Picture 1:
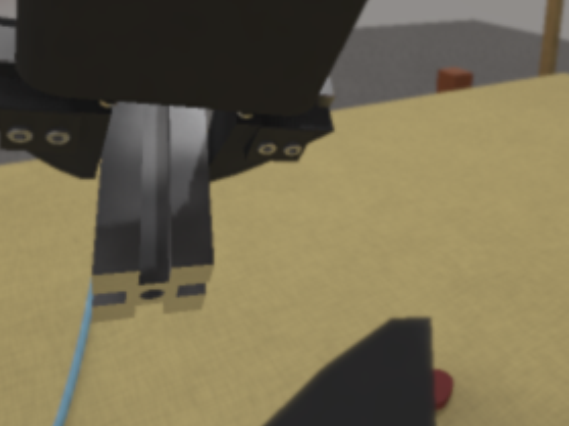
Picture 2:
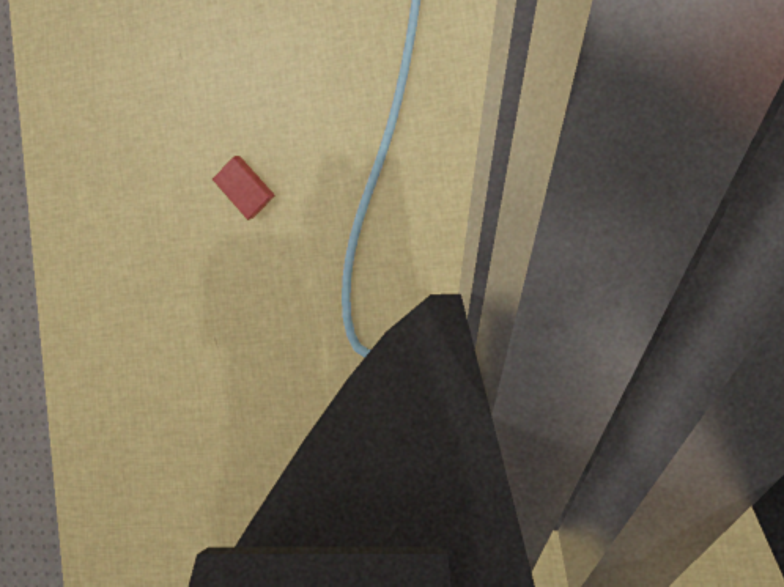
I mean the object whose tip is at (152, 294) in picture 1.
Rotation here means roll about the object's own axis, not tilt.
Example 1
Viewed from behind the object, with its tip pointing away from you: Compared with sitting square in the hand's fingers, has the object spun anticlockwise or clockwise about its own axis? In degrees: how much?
5° clockwise

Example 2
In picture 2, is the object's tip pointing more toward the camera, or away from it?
away

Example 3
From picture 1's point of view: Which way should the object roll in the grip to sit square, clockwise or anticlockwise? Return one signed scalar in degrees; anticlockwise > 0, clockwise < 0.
-5
